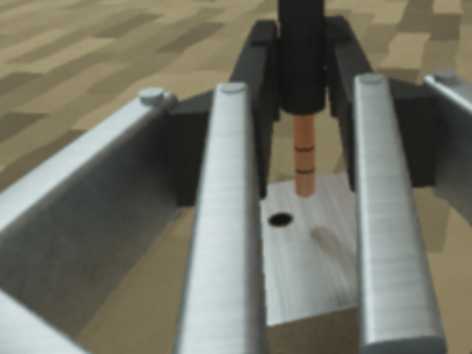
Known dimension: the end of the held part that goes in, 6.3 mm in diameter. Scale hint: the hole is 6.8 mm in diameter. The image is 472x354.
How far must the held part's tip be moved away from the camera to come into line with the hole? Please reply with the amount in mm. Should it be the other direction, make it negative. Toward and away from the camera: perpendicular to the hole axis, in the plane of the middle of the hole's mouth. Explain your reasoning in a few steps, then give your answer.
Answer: Lower end at (305, 194), hole at (280, 219)
Gap along the axis ≈ 8.3 mm
Pushed straight in, it lands at (306, 216)
Its miss has a component of 0.4 px away from the camera
Scale that way ≈ 1.84 px/mm
Offset = 0.4 / 1.84 = 0.2 mm
Answer: -0.2
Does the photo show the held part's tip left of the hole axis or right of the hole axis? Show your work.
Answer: Lower end at (305, 194), hole at (280, 219)
Gap along the axis ≈ 8.3 mm
Pushed straight in, it lands at (306, 216)
Its miss has a component of 26.2 px right
Scale that way ≈ 3.17 px/mm
Offset = 26.2 / 3.17 = 8.3 mm
Answer: Right
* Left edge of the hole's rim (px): (269, 221)
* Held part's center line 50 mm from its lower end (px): (302, 42)
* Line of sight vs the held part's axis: 58°
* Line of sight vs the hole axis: 56°
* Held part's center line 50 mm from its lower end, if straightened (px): (295, 42)
